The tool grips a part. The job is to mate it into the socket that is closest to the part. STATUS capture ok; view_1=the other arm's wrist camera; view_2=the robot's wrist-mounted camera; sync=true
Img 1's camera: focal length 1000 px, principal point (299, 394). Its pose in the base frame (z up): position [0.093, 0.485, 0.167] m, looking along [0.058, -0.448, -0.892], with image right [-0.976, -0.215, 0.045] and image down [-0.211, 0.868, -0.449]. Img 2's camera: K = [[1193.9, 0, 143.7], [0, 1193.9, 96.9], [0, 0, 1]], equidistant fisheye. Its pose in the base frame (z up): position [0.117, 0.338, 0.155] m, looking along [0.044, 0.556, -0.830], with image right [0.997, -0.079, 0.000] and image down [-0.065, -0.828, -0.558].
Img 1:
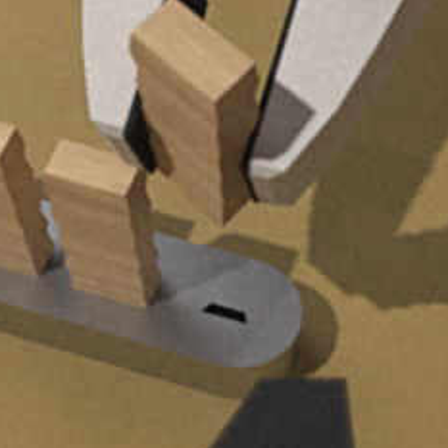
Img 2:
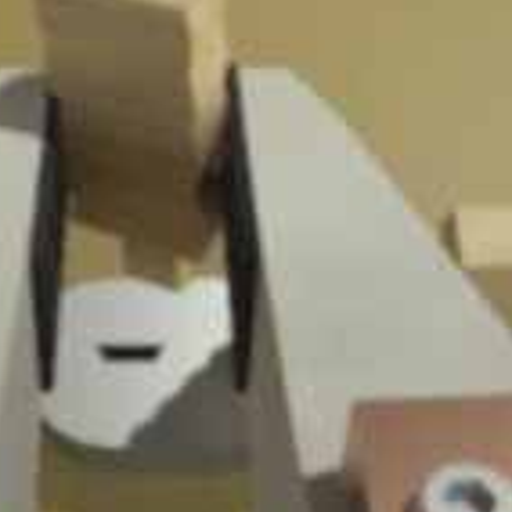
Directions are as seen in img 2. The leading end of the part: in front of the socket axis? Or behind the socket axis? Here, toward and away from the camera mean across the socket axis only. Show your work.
Img 2: bottom at (155, 279), socket at (130, 353)
Img 1: bottom at (208, 210), socket at (226, 312)
Let g be the gap along the axis, d the offset away from img 2's camera, and s the offset to the right in img 2
s ≈ 2.9 mm
In img 2 it looks 7.9 mm out along the axis: 0.37 g + 0.93 d - 0.02 s = 7.9
In img 1 it looks 16.1 mm out along the axis: 0.52 g - 0.8 d + 0.3 s = 16.1
Solving: g = 26.3 mm, d = -1.9 mm
Final answer: In front

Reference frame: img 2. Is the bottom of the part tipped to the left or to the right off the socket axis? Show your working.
Bottom at (155, 279)
30 mm back along its center line: (137, 78)
If it were straight, that would be at (158, 129)
The difference has a component of 19.9 px to the left
At about 11.55 px/mm, that's 19.9 / 11.55 = 1.7 mm
Its tail end leans asin(1.7 / 30) = 3° that way, so its bottom points to the right
Final answer: Right

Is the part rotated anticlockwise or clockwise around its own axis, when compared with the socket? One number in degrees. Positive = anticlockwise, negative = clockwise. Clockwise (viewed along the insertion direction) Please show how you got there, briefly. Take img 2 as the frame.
Across its bottom, its midline runs from (123, 268) to (188, 290)
Matched to the socket, that would run from (119, 280) to (190, 278)
So it's rolled about 24° clockwise
Final answer: -24

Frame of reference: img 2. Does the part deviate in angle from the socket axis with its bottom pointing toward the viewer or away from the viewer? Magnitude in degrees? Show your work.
If it were straight, the part would be seen about 25° from end-on
It's seen about 36° from end-on
Its tail end leans 36 - 25 = 11° away from the viewer, so its bottom points toward the viewer
Final answer: Toward, 11°

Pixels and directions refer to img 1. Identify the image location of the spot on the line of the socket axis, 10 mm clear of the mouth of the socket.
(224, 282)

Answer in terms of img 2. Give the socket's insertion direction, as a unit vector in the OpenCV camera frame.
[0.00, 0.56, 0.83]

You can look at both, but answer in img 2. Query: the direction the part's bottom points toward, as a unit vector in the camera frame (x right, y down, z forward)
[0.06, 0.70, 0.71]

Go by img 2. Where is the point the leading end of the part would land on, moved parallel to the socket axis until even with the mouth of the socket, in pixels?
(153, 367)

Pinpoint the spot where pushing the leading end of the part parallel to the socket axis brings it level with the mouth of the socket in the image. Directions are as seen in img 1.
(213, 299)

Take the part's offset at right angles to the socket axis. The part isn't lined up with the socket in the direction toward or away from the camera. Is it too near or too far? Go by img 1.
Too far

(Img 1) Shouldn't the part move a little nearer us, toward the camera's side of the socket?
Yes
